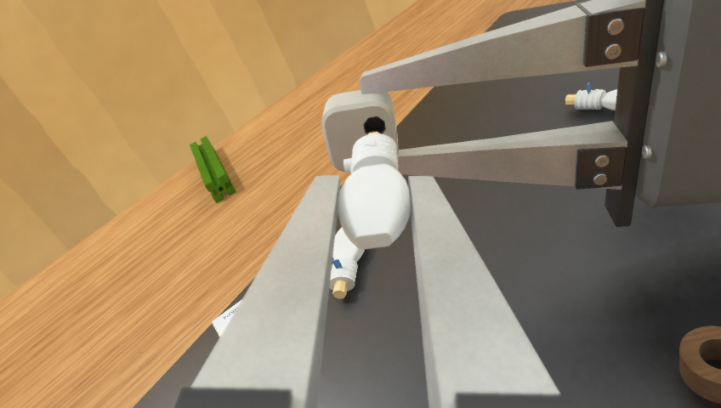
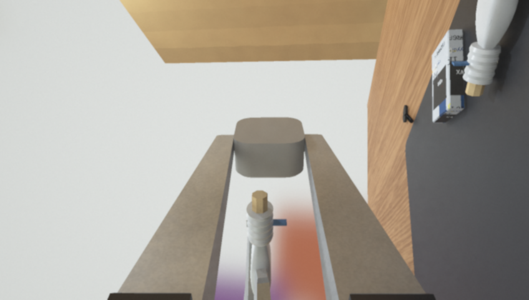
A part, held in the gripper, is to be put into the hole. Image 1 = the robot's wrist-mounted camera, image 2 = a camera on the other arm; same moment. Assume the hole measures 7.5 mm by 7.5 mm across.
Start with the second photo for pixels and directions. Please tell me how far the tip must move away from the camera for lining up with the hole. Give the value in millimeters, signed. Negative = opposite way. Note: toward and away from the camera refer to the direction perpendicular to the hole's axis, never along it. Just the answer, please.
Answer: 0.1
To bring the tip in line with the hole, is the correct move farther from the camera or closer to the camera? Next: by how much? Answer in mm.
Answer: Farther, 0.1 mm
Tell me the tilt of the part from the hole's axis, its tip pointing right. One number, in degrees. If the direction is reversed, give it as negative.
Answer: 0
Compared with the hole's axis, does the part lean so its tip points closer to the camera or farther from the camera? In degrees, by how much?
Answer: 0 deg
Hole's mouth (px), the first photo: [374, 127]
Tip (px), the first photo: [374, 140]
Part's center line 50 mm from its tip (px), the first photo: [373, 218]
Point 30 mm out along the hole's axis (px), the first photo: [374, 163]
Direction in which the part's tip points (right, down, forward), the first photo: [0.04, -0.54, 0.84]
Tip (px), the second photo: [259, 194]
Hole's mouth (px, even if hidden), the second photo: [259, 170]
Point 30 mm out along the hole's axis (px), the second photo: [260, 227]
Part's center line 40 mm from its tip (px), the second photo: [261, 263]
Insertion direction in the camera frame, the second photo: [-0.01, -0.90, -0.43]
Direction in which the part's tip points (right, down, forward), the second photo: [-0.01, -0.90, -0.44]
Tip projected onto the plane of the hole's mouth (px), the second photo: [259, 170]
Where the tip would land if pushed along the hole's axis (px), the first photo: [374, 126]
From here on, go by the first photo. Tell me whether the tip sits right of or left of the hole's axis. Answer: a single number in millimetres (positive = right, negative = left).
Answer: 0.1
